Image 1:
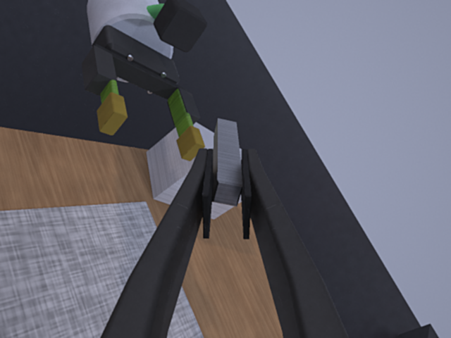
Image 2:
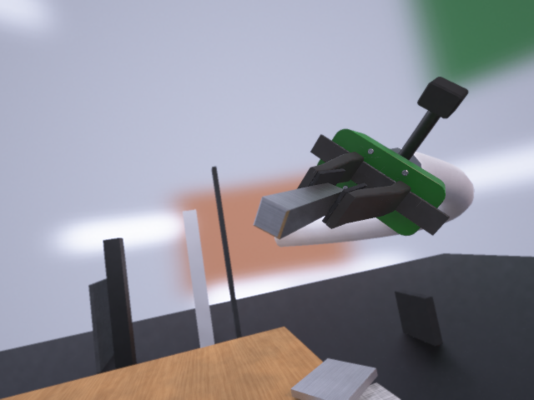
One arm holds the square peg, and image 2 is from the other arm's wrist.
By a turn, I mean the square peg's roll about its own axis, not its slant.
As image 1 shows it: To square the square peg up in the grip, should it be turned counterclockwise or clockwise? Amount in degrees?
counterclockwise, 13°
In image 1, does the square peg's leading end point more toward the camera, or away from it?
away
